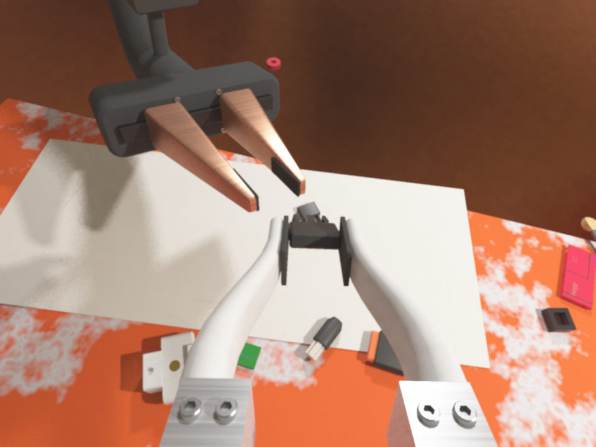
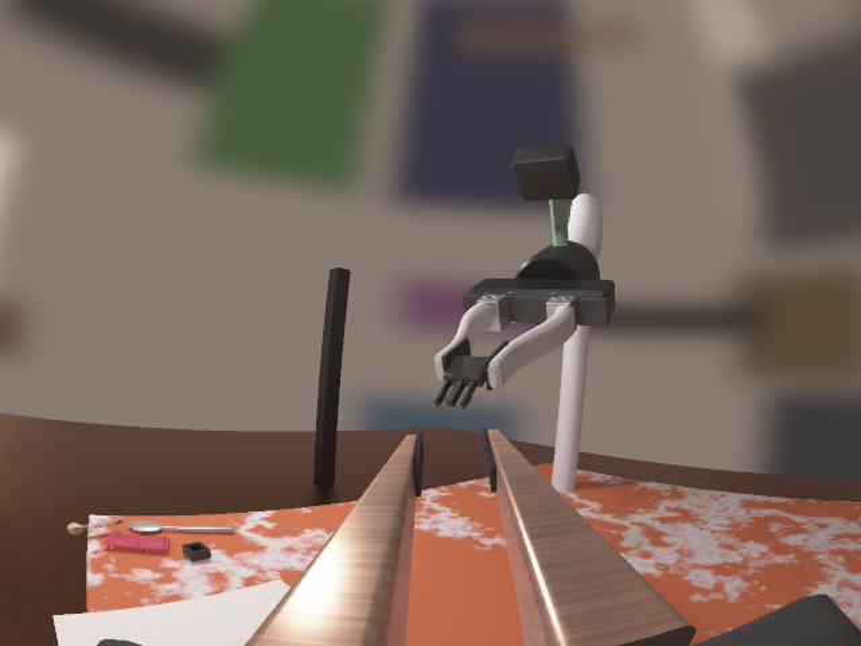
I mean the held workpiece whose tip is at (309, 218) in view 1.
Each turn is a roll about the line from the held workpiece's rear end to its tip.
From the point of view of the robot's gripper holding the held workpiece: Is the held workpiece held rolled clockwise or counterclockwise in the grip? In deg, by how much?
Clockwise, 3°

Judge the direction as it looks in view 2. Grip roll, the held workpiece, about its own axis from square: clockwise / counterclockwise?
Counterclockwise

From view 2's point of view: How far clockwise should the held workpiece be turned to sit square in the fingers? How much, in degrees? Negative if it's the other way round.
3
